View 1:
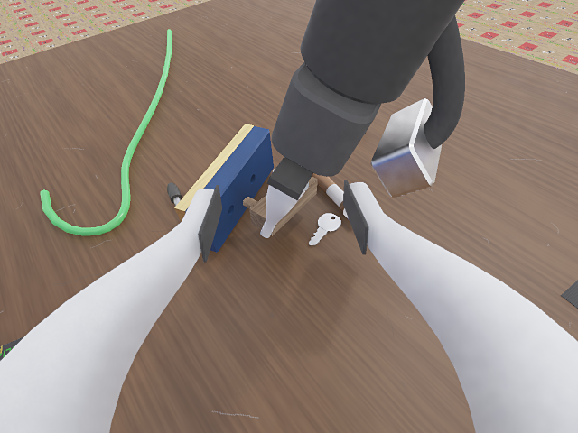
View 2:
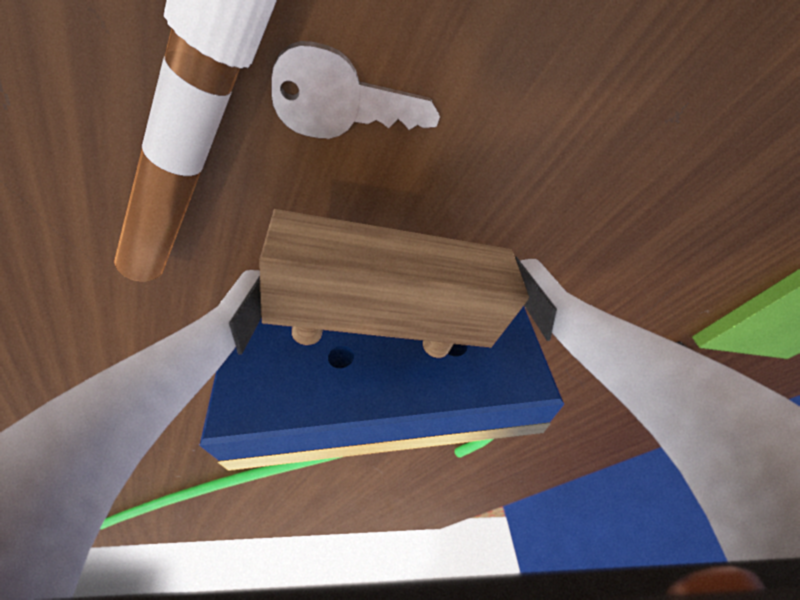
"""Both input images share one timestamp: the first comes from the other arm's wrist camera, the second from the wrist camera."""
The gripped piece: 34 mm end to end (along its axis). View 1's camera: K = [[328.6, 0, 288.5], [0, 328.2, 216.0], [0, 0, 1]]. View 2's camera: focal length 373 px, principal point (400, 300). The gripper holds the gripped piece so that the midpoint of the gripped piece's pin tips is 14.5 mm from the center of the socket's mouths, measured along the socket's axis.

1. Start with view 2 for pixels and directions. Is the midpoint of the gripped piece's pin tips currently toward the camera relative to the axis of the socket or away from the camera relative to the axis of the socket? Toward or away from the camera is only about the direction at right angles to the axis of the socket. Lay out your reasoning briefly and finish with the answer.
View 2: leading end at (373, 340), socket at (398, 351)
View 1: leading end at (261, 188), socket at (242, 194)
Let g be the gap along the axis, d the offset away from view 2's camera, and s the offset to the right in view 2
s ≈ -7.4 mm
In view 2 it looks 3.1 mm out along the axis: 0.52 g + 0.85 d + 0.05 s = 3.1
In view 1 it looks 13.5 mm out along the axis: 0.9 g + 0.33 d - 0.28 s = 13.5
Solving: g = 14.4 mm, d = -4.8 mm
So: toward

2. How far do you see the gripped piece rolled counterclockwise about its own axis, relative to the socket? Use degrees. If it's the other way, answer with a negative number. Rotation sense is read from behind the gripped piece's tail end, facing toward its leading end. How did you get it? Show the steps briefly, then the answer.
Across its leading end, its midline runs from (292, 332) to (447, 348)
Matched to the socket, that would run from (292, 337) to (446, 344)
So it's rolled about 4° clockwise
So: -4

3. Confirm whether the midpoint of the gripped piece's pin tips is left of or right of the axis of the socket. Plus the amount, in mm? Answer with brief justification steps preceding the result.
Leading end at (373, 340), socket at (398, 351)
Gap along the axis ≈ 14.5 mm
Pushed straight in, it lands at (376, 365)
Its miss has a component of 23.0 px left
Scale that way ≈ 3.12 px/mm
Offset = 23.0 / 3.12 = 7.4 mm
So: left, 7.4 mm
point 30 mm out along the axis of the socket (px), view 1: (275, 203)
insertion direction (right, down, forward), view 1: [-0.92, -0.27, 0.29]
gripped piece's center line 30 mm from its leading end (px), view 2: (398, 267)
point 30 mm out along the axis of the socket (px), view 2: (397, 291)
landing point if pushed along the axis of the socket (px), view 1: (245, 183)

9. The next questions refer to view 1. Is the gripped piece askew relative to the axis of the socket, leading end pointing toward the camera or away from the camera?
away

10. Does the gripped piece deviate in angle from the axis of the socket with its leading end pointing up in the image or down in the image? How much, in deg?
up, 12 degrees

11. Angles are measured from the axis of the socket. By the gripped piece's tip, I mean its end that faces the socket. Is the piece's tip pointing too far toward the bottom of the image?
No
